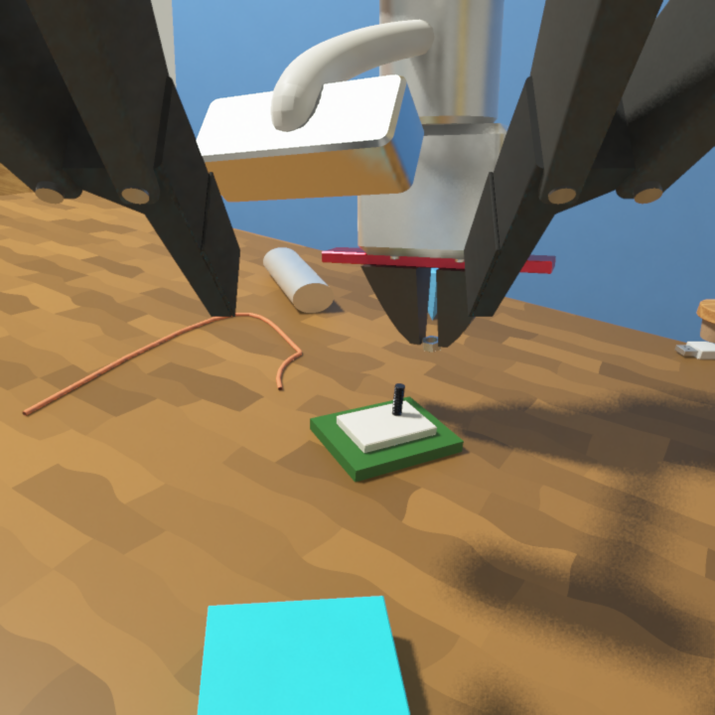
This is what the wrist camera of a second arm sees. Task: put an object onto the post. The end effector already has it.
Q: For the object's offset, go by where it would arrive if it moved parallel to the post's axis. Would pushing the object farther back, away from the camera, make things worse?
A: Yes
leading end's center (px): [431, 348]
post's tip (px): [400, 385]
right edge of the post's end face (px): [405, 386]
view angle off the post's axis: 62°
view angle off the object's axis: 62°
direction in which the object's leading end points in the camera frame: [0.09, 0.88, 0.47]
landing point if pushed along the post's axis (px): [426, 384]
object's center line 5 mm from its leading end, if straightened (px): [433, 339]
